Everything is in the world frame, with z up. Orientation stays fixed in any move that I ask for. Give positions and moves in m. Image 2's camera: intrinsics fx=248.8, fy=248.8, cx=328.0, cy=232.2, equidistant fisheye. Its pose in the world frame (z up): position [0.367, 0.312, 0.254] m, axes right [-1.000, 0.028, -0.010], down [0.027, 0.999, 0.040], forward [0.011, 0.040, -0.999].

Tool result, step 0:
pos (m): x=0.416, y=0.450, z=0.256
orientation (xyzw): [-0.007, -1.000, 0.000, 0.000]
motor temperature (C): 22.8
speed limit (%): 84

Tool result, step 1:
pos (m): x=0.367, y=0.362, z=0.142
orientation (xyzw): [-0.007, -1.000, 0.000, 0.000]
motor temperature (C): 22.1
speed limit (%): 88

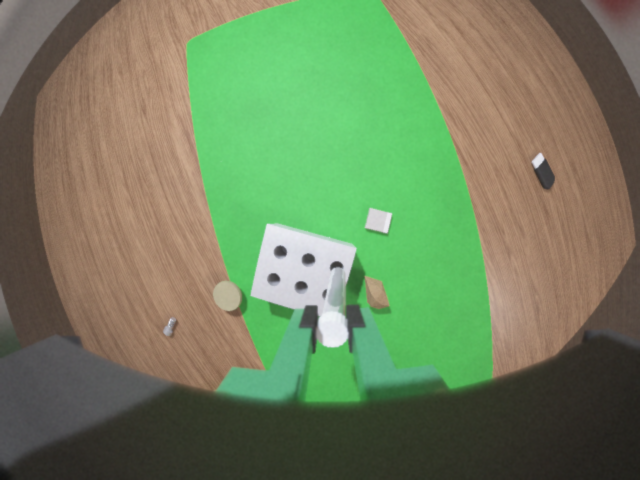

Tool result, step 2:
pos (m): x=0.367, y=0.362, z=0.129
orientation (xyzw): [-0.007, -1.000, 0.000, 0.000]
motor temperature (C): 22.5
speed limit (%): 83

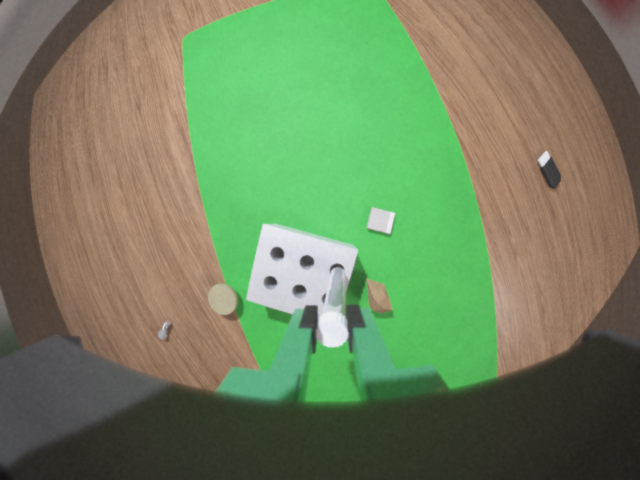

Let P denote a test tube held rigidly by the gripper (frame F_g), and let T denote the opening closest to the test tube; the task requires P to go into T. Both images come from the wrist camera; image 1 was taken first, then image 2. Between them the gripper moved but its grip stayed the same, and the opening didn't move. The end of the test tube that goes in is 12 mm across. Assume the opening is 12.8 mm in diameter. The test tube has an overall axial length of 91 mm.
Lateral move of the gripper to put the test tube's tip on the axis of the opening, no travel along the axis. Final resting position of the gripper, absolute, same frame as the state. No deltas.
x=0.367, y=0.361, z=0.129
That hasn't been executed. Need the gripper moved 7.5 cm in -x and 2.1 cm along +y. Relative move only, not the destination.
x=-0.075, y=0.021, z=0.000
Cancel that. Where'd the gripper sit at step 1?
x=0.367, y=0.362, z=0.142
